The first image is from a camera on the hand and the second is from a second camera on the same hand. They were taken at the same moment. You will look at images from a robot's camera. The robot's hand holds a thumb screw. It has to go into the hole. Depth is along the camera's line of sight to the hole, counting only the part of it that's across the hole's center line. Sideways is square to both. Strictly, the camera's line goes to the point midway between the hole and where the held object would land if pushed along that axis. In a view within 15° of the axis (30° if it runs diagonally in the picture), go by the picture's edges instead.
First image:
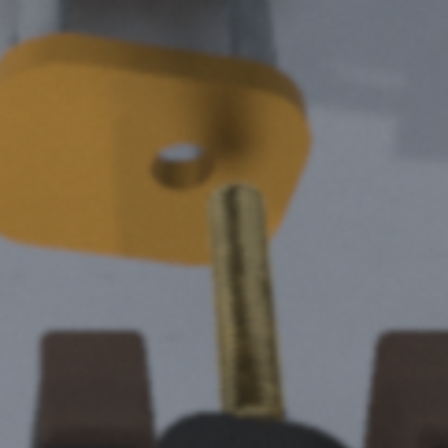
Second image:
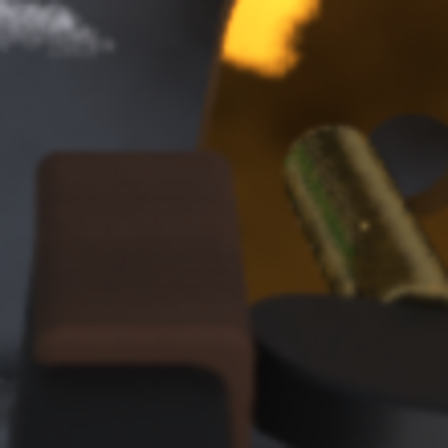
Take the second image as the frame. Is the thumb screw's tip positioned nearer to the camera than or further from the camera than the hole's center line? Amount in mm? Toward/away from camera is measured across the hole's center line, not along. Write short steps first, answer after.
The second image: leading end at (331, 172), hole at (411, 167)
The first image: leading end at (235, 200), hole at (182, 168)
Let g be the gap along the axis, d the offset away from the second image's camera, and s the offset to the right in the second image
s ≈ -4.4 mm
In the second image it looks -1.8 mm out along the axis: 0.32 g + 0.95 d + 0.04 s = -1.8
In the first image it looks 3.7 mm out along the axis: 0.7 g - 0.68 d + 0.22 s = 3.7
Solving: g = 3.8 mm, d = -3.0 mm
So: 3.0 mm nearer
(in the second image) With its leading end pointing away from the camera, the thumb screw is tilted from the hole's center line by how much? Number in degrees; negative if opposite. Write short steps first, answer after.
Leading end at (331, 172)
30 mm back along its center line: (424, 352)
If it were straight, that would be at (408, 352)
The difference has a component of 6.8 px further from the camera
At about 19.8 px/mm, that's 6.8 / 19.8 = 0.3 mm
Its tail end leans asin(0.3 / 30) = 1° that way, so its leading end points nearer to the camera
So: -1
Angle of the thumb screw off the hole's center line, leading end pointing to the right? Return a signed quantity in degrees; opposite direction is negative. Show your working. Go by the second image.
Leading end at (331, 172)
30 mm back along its center line: (424, 352)
If it were straight, that would be at (408, 352)
The difference has a component of 14.7 px to the right
At about 20.84 px/mm, that's 14.7 / 20.84 = 0.7 mm
Its tail end leans asin(0.7 / 30) = 1° that way, so its leading end points to the left
So: -1
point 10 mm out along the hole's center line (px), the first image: (188, 238)
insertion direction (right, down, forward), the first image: [0.01, -0.69, 0.72]
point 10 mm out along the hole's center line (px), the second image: (438, 217)
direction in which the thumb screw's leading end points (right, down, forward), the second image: [-0.04, -0.17, 0.99]
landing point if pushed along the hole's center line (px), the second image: (324, 153)
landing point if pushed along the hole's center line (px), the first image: (232, 174)
